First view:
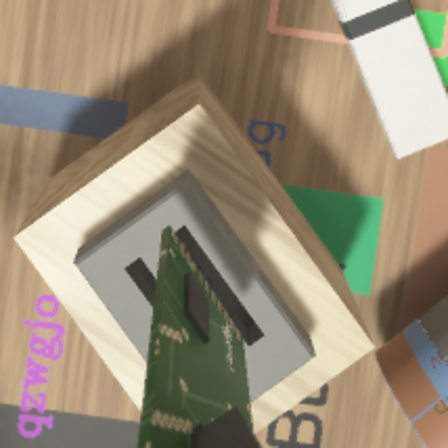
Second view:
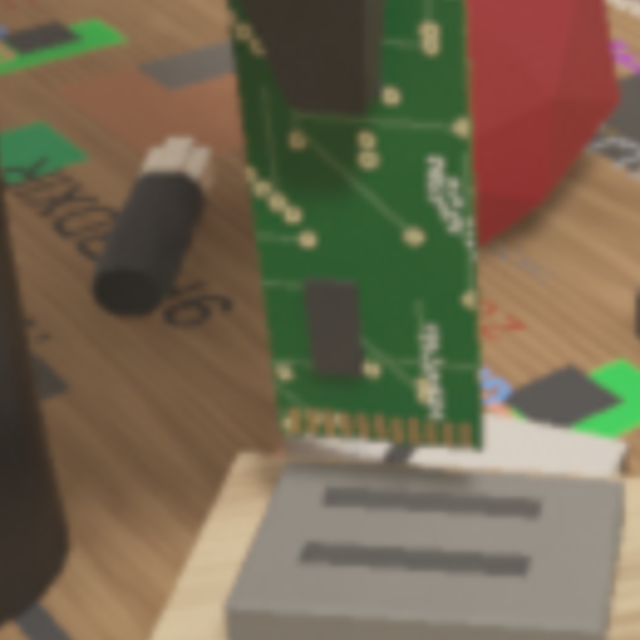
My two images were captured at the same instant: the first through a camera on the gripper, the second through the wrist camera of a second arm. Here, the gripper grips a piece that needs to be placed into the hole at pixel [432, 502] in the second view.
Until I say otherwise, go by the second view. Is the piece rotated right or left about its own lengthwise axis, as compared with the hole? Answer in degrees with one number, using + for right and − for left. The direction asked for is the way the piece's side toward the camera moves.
-3
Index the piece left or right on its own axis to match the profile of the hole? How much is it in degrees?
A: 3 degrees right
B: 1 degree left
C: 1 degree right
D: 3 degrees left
A
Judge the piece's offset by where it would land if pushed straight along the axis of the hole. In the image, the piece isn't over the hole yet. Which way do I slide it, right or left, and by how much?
Right, 5 mm
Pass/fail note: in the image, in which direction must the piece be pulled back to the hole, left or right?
Right
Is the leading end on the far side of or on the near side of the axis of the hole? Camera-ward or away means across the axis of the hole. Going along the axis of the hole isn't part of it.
Far side
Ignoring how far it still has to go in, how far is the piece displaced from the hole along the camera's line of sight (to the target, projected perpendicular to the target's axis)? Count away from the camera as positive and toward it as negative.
+2 mm
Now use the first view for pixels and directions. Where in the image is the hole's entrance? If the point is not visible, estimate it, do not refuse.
x=216, y=286
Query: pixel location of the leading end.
x=202, y=282
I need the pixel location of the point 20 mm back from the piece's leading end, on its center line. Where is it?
x=203, y=346
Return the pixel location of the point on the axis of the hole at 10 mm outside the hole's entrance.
x=218, y=313
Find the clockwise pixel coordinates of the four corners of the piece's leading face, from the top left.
x=162, y=229, x=169, y=224, x=242, y=336, x=235, y=341
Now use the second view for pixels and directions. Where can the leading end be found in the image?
x=382, y=440
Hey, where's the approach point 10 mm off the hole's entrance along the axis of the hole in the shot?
x=427, y=434
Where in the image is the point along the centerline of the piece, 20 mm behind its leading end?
x=370, y=293
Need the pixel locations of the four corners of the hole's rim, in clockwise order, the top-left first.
x=327, y=486, x=543, y=499, x=539, y=519, x=319, y=505
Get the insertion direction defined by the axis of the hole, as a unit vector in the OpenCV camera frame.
[-0.03, 0.84, 0.55]
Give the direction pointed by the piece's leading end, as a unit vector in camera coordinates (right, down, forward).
[-0.03, 0.84, 0.54]
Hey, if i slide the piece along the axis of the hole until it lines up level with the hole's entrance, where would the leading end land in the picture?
x=387, y=497
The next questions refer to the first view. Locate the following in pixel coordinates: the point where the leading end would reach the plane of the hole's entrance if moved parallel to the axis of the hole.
x=202, y=261
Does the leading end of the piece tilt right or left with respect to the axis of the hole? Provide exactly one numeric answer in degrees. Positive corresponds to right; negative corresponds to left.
0
